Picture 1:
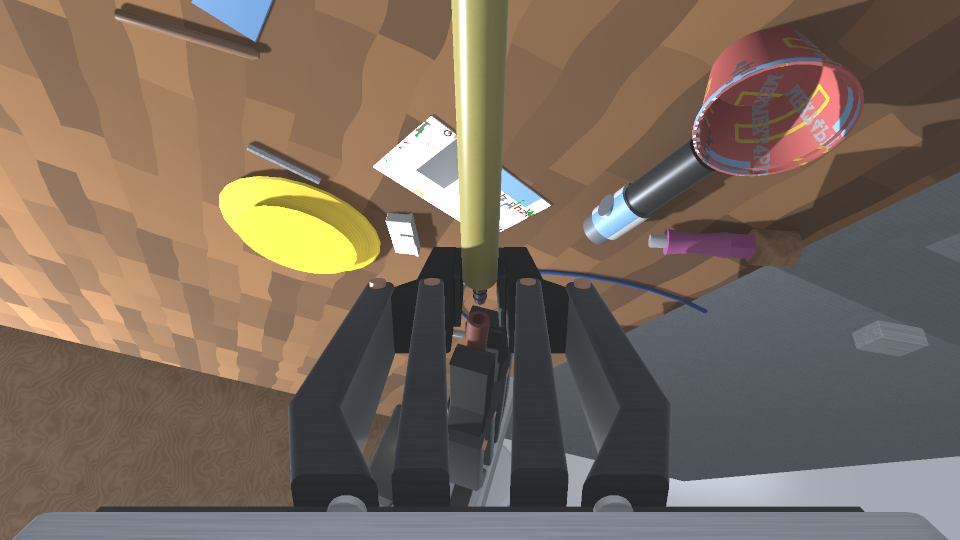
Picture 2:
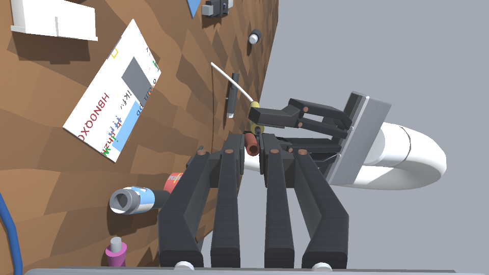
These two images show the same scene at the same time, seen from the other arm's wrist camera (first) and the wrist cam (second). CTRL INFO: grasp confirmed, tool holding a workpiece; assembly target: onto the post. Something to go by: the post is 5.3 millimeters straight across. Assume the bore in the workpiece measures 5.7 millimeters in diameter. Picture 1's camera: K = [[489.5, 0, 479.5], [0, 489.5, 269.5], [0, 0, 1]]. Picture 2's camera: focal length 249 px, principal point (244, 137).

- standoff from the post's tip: 2.31 cm
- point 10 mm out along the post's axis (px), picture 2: (258, 136)
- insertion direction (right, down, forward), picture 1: [0.00, -0.67, -0.74]
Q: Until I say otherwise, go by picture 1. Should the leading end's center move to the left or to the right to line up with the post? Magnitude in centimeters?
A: right, 0.05 cm
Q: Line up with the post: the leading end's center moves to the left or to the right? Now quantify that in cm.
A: right, 0.05 cm
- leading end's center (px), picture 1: (478, 318)
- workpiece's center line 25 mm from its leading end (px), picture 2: (253, 148)
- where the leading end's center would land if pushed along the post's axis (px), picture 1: (478, 283)
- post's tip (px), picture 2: (258, 133)
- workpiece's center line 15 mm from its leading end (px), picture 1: (476, 341)
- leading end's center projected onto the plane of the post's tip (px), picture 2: (248, 130)
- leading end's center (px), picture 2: (248, 138)
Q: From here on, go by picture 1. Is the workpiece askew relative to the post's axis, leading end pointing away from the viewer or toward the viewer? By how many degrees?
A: away, 5°
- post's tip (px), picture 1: (480, 300)
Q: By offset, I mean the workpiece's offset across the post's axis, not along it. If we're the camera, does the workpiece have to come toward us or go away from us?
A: toward us
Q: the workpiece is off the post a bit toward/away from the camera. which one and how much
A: away, 8.5 mm
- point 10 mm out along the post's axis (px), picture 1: (480, 316)
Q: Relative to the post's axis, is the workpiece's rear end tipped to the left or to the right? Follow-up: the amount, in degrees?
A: left, 5°
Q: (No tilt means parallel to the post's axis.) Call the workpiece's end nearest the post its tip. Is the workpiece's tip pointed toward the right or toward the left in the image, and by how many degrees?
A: Toward the right, 5°
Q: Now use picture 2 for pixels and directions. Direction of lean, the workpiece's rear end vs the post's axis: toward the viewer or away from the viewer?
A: toward
